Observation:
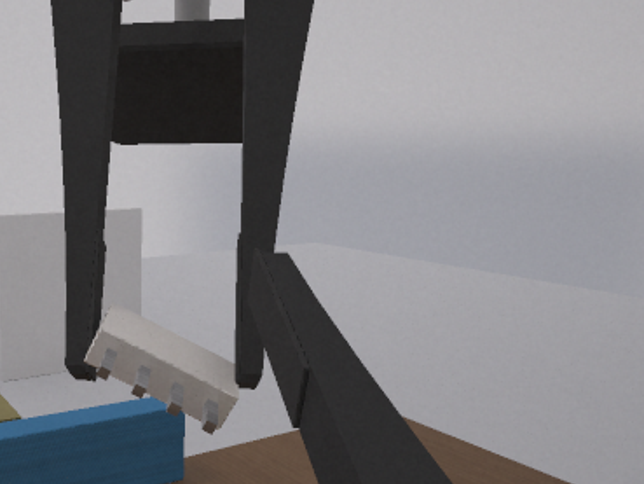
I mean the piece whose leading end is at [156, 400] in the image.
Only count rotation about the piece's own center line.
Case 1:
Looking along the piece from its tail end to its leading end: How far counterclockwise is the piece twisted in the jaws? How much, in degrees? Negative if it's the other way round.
26.4
